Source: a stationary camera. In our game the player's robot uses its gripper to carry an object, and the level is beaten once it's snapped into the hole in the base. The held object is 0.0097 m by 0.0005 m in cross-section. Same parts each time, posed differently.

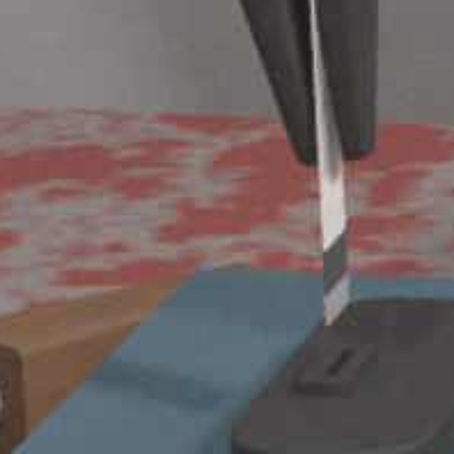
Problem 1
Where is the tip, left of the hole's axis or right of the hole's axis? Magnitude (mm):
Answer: Right, 0.2 mm
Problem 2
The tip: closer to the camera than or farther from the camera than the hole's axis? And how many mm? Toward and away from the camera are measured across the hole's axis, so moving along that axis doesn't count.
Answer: 0.0 mm
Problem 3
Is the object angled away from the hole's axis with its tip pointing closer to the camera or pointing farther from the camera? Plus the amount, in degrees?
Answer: 0°
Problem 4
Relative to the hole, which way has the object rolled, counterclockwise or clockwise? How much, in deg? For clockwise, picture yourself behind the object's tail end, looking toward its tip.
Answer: 0°
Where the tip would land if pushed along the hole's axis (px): (339, 361)

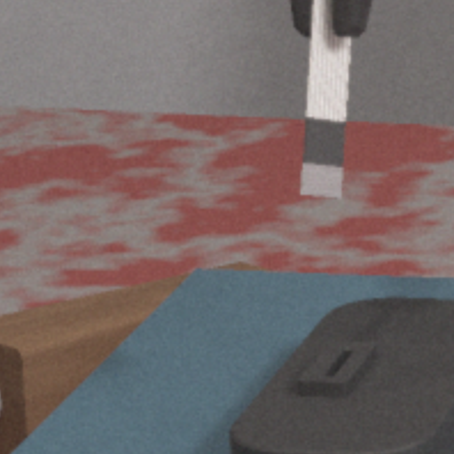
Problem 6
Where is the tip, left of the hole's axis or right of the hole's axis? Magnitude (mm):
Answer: Left, 1.3 mm
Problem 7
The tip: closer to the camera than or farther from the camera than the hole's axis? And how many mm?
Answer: Farther, 2.1 mm
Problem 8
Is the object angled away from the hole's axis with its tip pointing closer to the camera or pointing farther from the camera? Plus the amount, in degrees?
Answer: Closer, 18°
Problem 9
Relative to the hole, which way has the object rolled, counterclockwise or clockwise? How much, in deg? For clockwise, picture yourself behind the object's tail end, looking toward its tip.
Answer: Clockwise, 14°
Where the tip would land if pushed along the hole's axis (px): (327, 356)

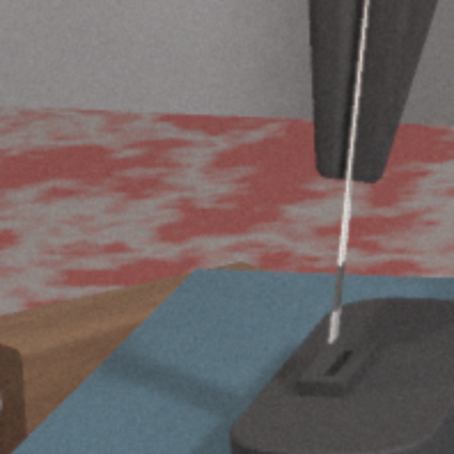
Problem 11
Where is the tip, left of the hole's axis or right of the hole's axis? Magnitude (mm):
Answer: Left, 0.5 mm
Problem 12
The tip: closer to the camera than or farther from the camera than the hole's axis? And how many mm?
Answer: Closer, 1.4 mm
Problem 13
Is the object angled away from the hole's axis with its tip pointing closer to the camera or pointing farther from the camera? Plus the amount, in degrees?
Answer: Closer, 12°
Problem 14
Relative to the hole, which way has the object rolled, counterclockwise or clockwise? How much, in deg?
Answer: Counterclockwise, 11°
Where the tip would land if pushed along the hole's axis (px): (334, 365)

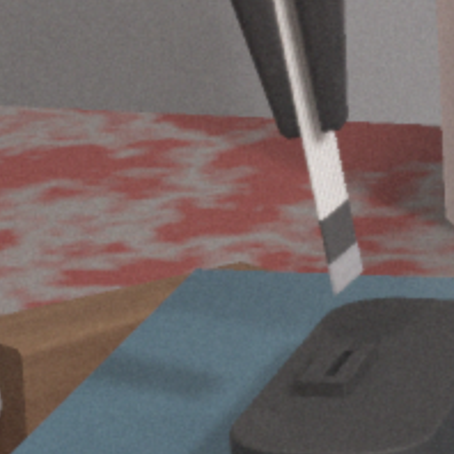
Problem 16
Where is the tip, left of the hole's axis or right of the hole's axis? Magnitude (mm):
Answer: Right, 1.8 mm
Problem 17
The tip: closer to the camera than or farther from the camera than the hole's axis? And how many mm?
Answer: Farther, 2.3 mm
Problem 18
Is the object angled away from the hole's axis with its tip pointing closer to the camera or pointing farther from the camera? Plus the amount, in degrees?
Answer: Closer, 3°
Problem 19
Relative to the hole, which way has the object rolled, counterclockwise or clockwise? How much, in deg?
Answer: Clockwise, 5°
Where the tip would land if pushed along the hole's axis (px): (351, 355)

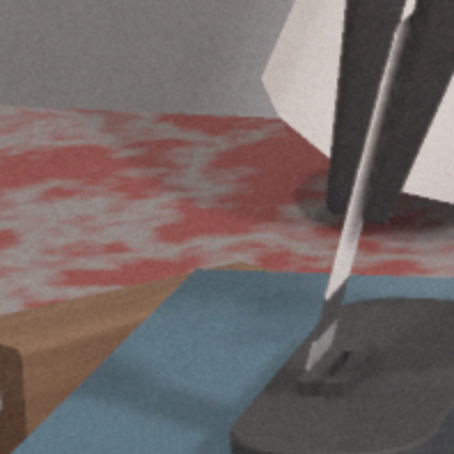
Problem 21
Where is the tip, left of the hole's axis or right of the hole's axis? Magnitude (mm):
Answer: Left, 2.5 mm
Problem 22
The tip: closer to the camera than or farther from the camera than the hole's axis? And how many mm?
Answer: Closer, 5.1 mm
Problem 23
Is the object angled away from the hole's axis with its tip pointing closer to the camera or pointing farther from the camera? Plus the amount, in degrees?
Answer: Farther, 6°
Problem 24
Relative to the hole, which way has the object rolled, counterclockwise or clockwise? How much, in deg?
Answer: Clockwise, 1°
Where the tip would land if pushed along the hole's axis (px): (319, 375)

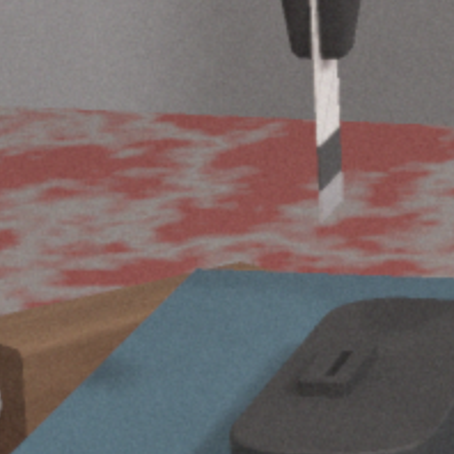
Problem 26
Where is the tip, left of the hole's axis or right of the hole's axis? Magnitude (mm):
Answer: 0.0 mm
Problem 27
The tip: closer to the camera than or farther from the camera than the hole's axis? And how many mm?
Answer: 0.0 mm
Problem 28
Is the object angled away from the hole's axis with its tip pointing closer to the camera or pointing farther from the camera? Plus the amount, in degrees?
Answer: 0°
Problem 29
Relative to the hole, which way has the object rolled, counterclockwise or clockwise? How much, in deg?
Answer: 0°
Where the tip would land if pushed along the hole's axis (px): (338, 361)

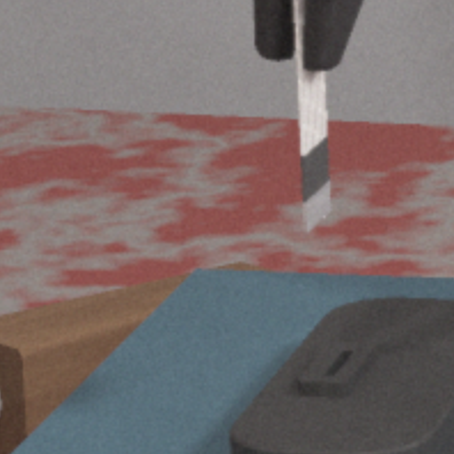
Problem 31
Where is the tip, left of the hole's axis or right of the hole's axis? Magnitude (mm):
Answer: Left, 1.9 mm
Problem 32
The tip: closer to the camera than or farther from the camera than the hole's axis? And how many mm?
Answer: Closer, 8.4 mm
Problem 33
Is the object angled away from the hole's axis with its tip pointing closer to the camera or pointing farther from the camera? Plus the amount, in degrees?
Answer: 0°
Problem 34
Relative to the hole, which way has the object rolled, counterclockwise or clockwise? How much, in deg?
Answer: Clockwise, 2°
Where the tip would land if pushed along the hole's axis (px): (324, 384)

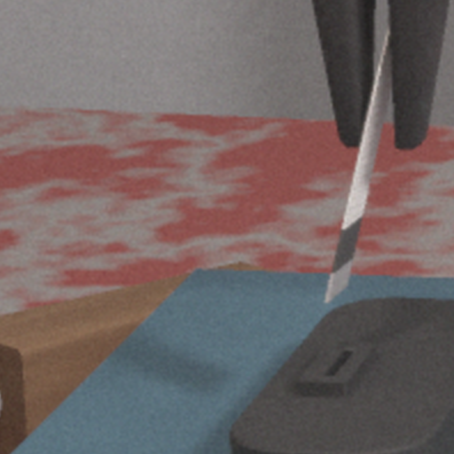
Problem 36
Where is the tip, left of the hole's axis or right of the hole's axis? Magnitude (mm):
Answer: Right, 0.1 mm
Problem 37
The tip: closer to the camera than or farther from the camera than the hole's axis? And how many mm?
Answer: Farther, 6.0 mm
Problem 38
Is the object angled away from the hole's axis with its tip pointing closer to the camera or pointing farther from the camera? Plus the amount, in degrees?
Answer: Closer, 2°
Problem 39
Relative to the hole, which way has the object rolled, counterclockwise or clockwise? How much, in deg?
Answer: 0°
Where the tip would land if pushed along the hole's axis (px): (338, 346)
